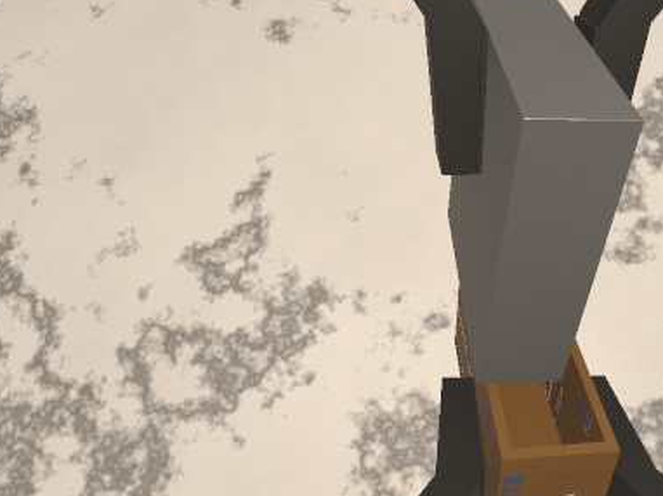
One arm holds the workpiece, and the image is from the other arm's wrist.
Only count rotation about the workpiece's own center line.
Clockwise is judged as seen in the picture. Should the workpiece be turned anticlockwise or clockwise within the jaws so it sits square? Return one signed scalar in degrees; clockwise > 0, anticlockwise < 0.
0
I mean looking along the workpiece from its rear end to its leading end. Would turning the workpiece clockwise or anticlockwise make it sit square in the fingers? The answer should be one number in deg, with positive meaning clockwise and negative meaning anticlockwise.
0
